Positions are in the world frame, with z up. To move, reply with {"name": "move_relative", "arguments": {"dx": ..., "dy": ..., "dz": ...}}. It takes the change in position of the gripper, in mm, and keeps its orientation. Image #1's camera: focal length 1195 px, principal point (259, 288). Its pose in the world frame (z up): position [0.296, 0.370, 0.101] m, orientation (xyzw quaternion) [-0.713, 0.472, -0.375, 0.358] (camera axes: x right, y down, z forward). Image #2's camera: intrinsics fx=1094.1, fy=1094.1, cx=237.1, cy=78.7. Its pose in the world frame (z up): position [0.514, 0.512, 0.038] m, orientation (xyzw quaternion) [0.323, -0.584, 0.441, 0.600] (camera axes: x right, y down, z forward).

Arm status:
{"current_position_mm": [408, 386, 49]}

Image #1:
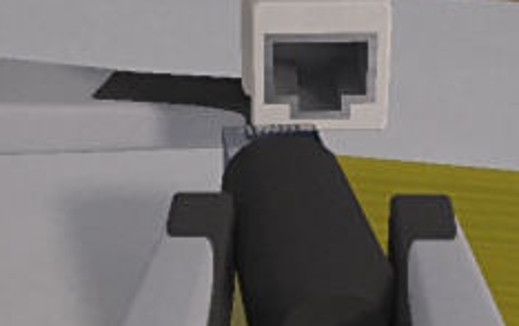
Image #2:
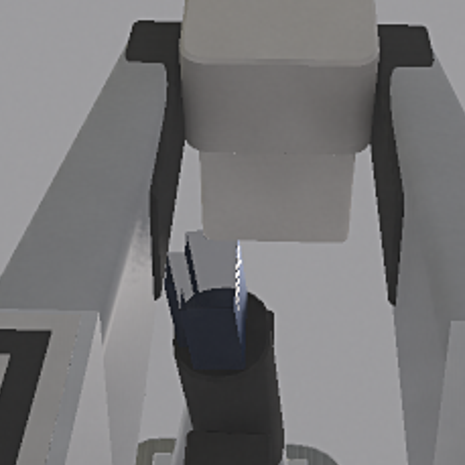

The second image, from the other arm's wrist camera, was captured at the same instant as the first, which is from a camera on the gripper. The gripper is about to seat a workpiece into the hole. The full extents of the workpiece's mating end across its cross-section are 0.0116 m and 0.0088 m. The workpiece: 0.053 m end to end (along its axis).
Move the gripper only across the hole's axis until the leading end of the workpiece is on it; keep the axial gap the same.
{"name": "move_relative", "arguments": {"dx": 1, "dy": -5, "dz": 9}}
